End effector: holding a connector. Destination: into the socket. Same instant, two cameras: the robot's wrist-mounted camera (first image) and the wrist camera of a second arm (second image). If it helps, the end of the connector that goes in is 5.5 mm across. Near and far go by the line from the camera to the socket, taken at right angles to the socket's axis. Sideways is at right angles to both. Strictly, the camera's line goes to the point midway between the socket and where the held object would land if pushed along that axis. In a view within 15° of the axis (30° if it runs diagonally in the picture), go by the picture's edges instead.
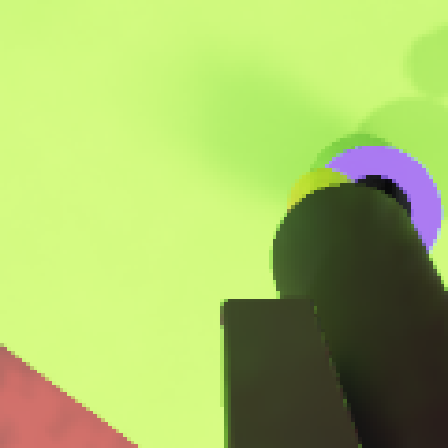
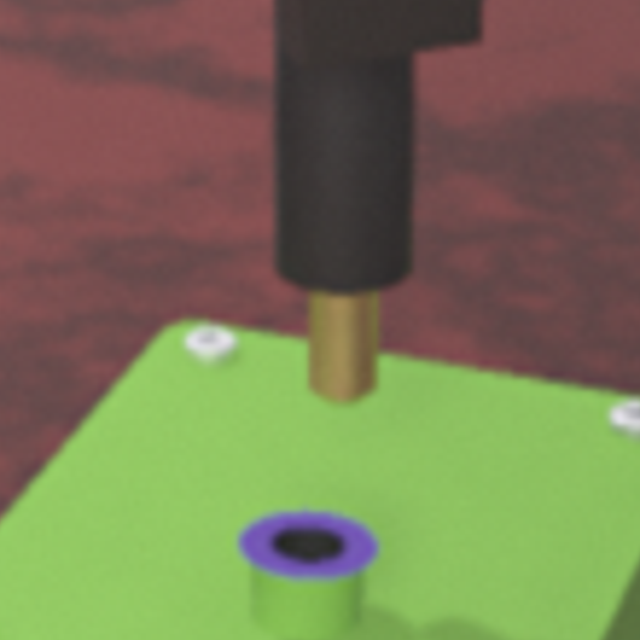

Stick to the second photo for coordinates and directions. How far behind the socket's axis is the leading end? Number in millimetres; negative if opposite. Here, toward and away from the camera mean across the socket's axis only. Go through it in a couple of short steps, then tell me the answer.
The second photo: leading end at [342, 393], socket at [308, 544]
The first photo: leading end at [322, 200], socket at [373, 213]
Let g be the gap along the axis, d the offset away from the second photo's camera, and s the offset to the right in the second photo
s ≈ 2.1 mm
In the second photo it looks 12.0 mm out along the axis: 0.87 g + 0.49 d = 12.0
In the first photo it looks -2.5 mm out along the axis: 0.35 g - 0.69 d - 0.63 s = -2.5
Solving: g = 10.0 mm, d = 6.8 mm
=> 6.8
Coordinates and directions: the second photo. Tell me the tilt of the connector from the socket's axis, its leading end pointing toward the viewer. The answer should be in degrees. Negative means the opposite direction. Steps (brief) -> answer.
If it were straight, the connector would be seen about 63° from end-on
It's seen about 62° from end-on
Its tail end leans 63 - 62 = 1° toward the viewer, so its leading end points away from the viewer
=> -1
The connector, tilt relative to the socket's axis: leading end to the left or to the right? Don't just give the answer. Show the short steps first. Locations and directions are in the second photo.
Leading end at [342, 393]
20 mm back along its center line: [344, 156]
If it were straight, that would be at [354, 155]
The difference has a component of 10.3 px to the left
At about 13.35 px/mm, that's 10.3 / 13.35 = 0.8 mm
Its tail end leans asin(0.8 / 20) = 2° that way, so its leading end points to the right
=> Right
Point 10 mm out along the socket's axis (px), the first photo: [397, 258]
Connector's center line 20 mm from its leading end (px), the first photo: [368, 313]
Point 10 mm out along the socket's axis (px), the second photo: [313, 431]
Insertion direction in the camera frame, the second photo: [-0.01, 0.86, 0.50]
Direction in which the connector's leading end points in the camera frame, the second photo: [0.03, 0.86, 0.51]
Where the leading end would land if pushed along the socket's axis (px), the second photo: [337, 504]
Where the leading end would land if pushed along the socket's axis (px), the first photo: [304, 159]
